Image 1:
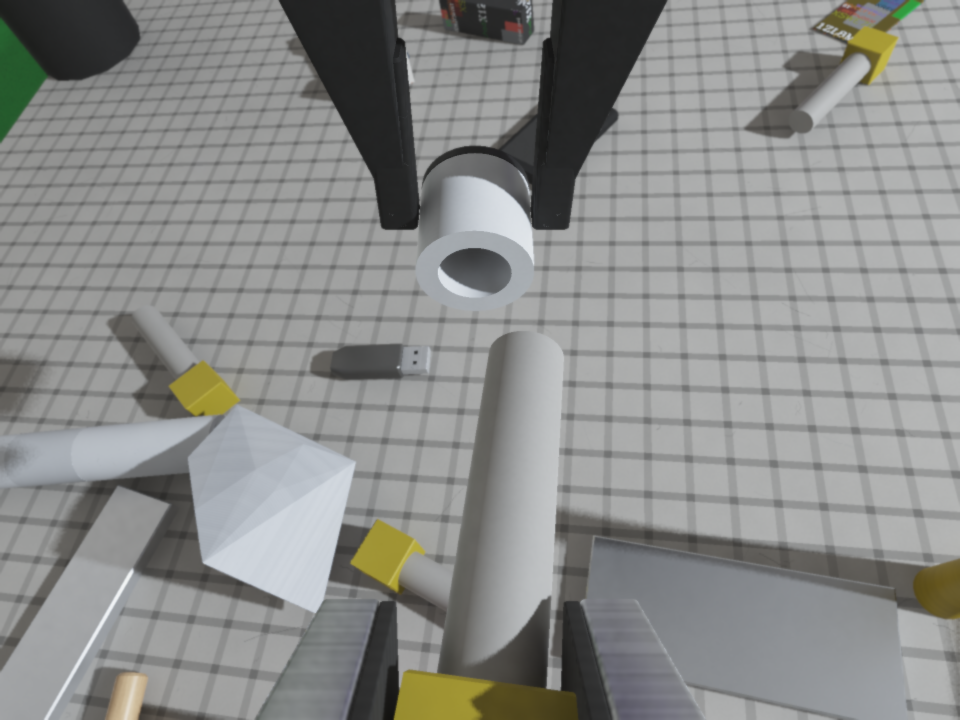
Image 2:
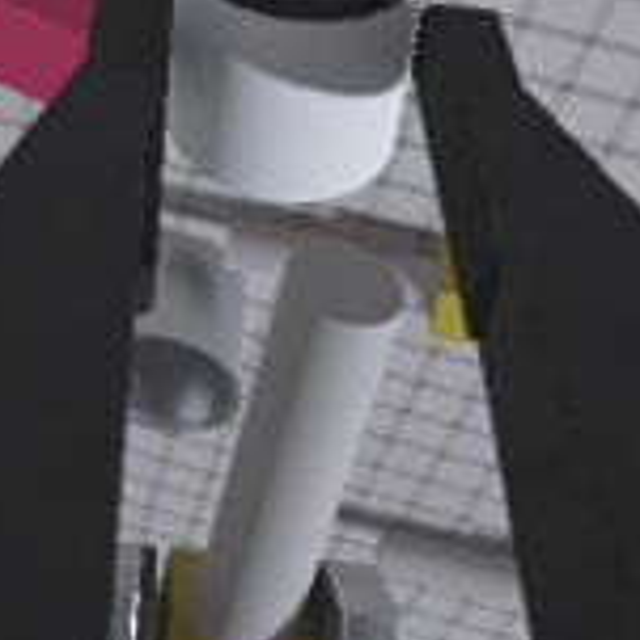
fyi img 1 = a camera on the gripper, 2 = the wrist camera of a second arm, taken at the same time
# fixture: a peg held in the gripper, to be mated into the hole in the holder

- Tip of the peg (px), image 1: (526, 357)
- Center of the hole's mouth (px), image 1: (474, 273)
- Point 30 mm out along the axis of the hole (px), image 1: (474, 408)
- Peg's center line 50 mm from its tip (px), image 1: (493, 662)
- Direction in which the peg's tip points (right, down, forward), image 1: [0.13, -0.73, 0.67]
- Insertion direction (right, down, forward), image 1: [0.00, -0.83, 0.56]
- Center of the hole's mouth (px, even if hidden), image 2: (279, 117)
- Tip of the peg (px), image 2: (344, 282)
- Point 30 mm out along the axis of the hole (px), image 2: (254, 313)
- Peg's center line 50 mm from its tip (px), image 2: (249, 594)
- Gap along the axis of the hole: 21 mm
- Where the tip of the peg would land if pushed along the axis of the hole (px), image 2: (370, 138)
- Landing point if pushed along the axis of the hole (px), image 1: (521, 266)
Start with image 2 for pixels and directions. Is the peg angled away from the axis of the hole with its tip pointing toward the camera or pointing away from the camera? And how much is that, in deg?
Away, 9°
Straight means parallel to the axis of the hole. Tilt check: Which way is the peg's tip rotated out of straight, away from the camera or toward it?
The tip is rotated 9° away from the camera.
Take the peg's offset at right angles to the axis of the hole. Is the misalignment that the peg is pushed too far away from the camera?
No
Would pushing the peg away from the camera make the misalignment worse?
No
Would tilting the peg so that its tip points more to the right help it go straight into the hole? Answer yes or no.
no
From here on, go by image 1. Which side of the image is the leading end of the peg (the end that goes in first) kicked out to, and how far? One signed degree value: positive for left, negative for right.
-7°
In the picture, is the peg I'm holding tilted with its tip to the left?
No
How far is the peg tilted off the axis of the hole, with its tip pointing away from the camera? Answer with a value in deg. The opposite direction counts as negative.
9
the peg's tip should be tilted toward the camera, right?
yes
